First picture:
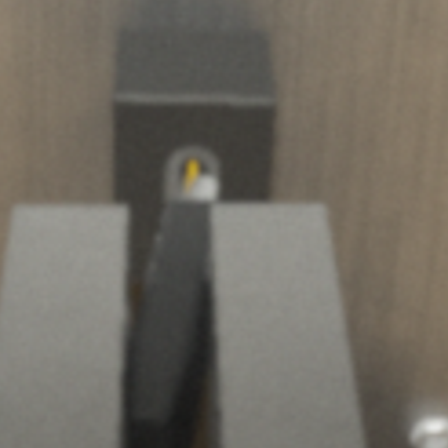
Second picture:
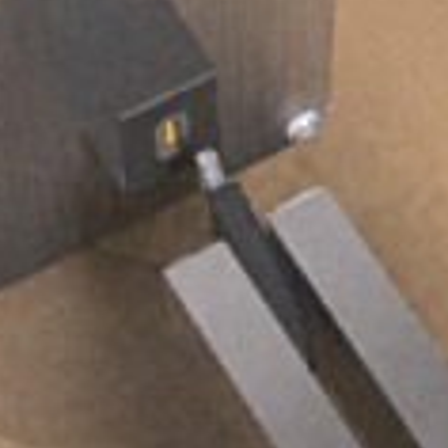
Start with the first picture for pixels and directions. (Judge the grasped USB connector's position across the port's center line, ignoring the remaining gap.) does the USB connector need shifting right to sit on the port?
no
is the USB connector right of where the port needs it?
yes
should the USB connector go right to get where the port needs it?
no
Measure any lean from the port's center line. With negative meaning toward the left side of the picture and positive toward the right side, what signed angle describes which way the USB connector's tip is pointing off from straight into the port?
+8°
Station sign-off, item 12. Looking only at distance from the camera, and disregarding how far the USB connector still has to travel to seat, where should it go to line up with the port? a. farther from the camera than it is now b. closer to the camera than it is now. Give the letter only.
a
